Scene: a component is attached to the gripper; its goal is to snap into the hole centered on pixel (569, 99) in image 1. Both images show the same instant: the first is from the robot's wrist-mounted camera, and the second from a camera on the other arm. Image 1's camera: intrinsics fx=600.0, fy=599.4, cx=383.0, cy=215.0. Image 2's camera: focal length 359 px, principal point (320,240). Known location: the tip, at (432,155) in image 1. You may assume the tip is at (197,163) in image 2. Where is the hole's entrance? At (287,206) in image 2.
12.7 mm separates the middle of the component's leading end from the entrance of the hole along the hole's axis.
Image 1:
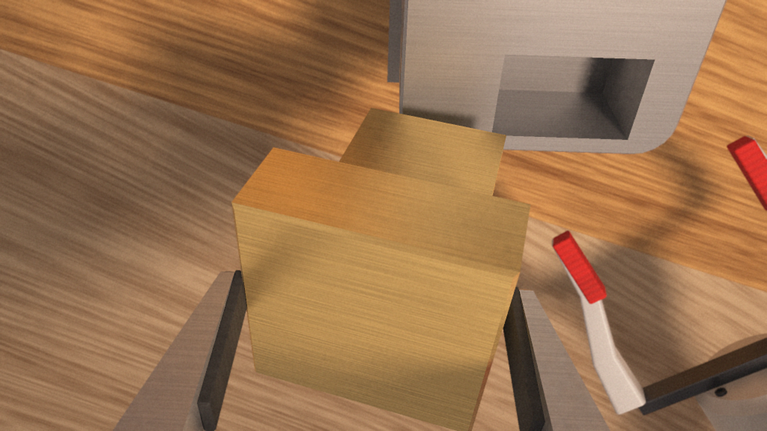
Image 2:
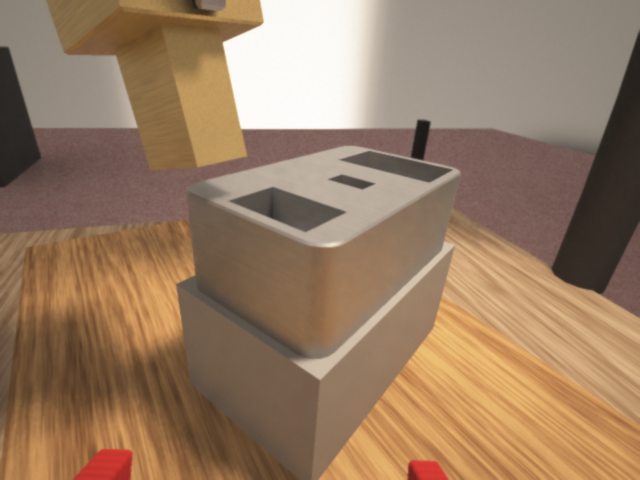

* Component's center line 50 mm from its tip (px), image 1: (390,263)
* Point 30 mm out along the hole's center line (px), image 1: (592,152)
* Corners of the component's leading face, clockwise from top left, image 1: (371,107), (506,135), (491,200), (367,173)
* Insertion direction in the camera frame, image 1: [0.02, -0.64, 0.77]
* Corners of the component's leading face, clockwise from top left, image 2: (150,170), (197,160), (247,156), (197,167)
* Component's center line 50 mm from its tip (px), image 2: (166,41)
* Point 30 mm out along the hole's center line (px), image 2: (288,136)
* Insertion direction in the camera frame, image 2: [-0.06, 0.89, 0.46]
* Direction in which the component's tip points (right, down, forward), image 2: [0.15, 0.94, 0.32]
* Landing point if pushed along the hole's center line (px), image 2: (199,189)
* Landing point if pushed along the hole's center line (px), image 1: (431,133)
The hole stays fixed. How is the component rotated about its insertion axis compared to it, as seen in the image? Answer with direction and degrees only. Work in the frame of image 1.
clockwise 2 degrees
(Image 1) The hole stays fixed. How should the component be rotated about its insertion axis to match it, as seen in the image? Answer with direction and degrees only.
counterclockwise 2 degrees
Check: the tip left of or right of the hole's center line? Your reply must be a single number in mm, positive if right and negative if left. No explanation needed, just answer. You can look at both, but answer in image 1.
-44.8
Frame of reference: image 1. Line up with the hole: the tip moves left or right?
Right
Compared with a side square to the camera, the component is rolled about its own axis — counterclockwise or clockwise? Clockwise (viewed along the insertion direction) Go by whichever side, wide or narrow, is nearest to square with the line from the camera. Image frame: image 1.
Counterclockwise
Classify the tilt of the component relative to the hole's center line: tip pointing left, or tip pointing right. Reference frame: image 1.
Right
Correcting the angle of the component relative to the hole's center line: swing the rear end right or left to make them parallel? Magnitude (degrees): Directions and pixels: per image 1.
Right, 14 deg
